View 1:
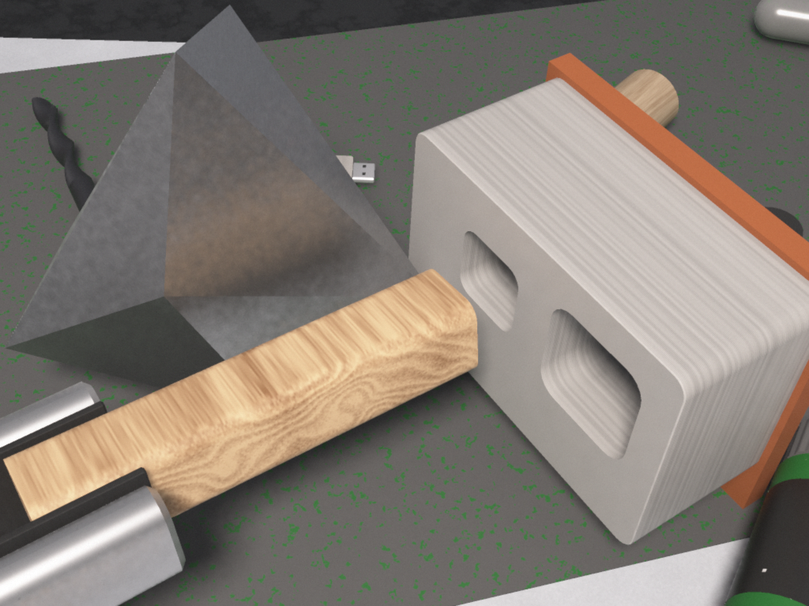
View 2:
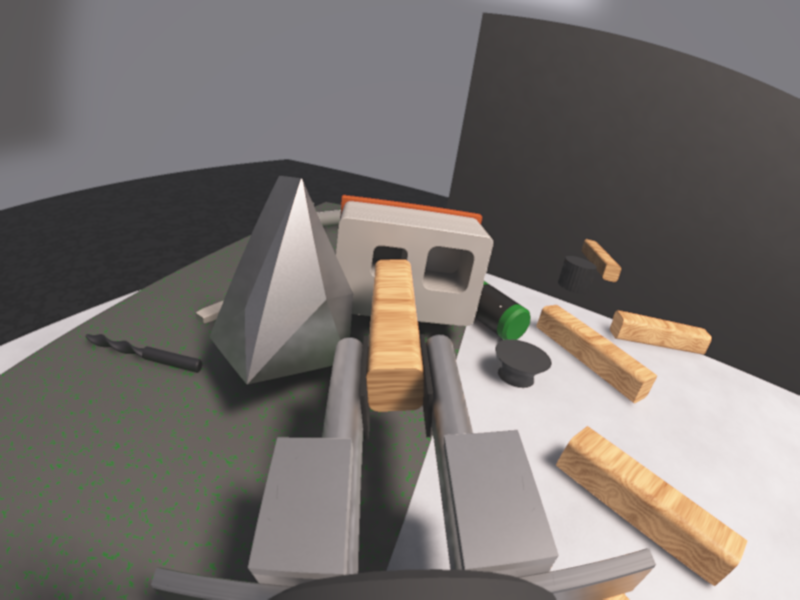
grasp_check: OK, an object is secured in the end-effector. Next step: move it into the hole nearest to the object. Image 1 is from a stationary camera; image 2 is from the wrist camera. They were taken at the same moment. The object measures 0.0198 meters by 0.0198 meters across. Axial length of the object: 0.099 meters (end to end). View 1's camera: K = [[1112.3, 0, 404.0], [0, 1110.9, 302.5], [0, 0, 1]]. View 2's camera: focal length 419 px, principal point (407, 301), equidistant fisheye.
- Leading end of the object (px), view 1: (452, 318)
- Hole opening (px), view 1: (488, 281)
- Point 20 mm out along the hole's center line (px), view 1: (416, 316)
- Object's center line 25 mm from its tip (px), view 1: (358, 362)
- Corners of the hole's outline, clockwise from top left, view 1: (465, 224), (520, 279), (510, 338), (458, 284)
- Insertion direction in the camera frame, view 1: [0.83, -0.39, 0.40]
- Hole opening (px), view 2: (389, 262)
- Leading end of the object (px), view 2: (393, 276)
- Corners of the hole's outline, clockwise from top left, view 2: (374, 244), (409, 248), (403, 280), (369, 276)
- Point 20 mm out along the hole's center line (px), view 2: (390, 276)
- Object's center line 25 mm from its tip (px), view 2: (393, 296)
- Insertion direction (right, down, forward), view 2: [-0.07, -0.45, 0.89]
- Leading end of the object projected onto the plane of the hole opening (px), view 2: (392, 268)
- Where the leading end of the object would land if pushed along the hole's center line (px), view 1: (492, 298)

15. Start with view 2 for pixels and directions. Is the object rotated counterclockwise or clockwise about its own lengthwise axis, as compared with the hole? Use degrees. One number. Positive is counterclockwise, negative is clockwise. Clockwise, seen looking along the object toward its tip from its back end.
10

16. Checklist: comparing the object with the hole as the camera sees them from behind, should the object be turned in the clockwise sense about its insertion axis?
Yes

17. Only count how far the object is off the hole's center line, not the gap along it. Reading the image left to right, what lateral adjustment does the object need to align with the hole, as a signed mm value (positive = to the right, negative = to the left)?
-1.6 mm

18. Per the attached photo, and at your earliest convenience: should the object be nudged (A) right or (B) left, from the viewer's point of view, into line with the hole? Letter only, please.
B

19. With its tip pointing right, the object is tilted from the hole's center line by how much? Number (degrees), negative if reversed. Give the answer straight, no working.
2

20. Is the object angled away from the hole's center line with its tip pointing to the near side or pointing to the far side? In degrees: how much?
0°

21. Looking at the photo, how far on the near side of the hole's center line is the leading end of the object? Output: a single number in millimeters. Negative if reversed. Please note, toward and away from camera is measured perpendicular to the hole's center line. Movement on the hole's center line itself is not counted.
-3.9

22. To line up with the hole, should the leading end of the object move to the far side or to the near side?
Near side

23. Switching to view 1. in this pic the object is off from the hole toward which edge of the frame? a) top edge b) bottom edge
b
